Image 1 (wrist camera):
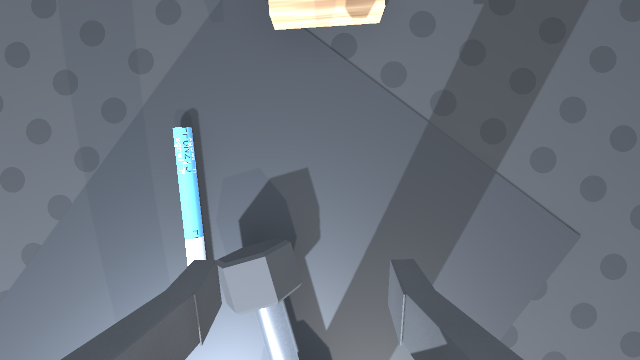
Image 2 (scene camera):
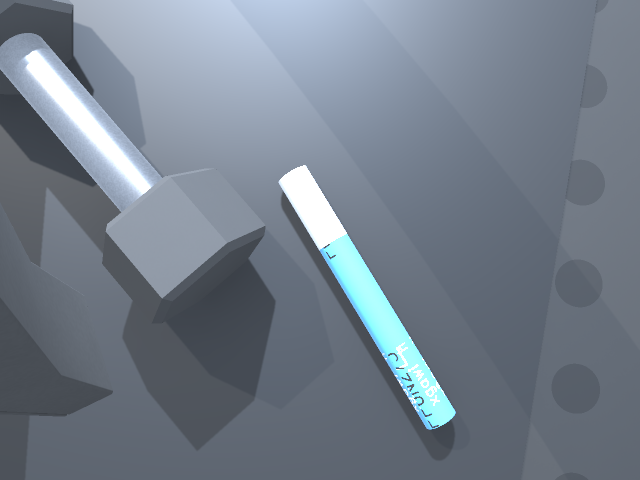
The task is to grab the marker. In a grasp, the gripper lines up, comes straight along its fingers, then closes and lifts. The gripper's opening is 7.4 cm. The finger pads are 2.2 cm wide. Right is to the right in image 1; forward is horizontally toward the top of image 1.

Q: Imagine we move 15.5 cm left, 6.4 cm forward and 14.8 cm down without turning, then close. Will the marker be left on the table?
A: Yes.

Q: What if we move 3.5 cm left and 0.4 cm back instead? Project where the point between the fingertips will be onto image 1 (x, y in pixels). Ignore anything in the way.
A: [225, 291]

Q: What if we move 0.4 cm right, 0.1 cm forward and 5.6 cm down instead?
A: [317, 249]

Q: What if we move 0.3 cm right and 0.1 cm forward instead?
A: [310, 279]
